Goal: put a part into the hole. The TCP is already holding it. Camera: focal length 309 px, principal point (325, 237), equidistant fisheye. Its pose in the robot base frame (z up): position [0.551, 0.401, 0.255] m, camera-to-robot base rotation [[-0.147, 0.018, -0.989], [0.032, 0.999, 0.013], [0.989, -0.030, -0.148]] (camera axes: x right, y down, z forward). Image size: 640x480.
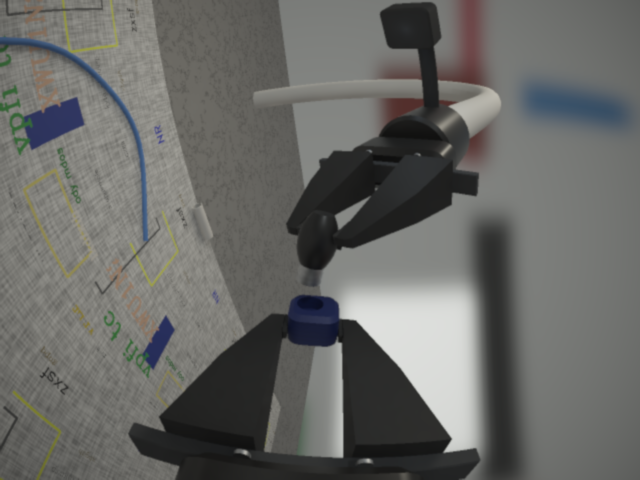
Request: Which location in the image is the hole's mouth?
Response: (310, 303)

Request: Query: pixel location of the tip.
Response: (308, 281)

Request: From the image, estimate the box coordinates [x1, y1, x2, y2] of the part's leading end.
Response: [296, 275, 320, 286]

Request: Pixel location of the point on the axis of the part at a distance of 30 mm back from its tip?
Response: (322, 221)

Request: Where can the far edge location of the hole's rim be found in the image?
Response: (310, 296)

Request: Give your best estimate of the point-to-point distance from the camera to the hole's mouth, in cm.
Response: 15.1 cm

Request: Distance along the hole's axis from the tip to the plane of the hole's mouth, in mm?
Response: 10.9 mm

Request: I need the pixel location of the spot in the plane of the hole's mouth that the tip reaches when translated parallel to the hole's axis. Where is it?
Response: (307, 300)

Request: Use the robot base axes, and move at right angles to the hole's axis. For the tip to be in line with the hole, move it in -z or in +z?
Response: +z

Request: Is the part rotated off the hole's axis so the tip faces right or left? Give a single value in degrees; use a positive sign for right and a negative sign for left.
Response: -9

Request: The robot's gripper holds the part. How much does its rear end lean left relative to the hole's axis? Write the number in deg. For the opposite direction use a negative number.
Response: -9

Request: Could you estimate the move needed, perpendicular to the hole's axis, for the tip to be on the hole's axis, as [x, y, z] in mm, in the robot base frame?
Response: [2.1, 1.0, 2.0]

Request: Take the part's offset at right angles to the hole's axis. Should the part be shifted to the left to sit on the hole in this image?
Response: No

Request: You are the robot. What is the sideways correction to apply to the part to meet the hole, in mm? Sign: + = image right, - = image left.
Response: +1.7 mm

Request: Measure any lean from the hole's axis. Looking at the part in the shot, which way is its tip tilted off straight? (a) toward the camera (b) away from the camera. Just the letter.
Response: a

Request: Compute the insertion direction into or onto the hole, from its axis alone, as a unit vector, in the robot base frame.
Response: [-0.30, 0.94, -0.16]

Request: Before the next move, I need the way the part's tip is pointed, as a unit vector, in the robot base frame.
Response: [-0.22, 0.93, -0.29]
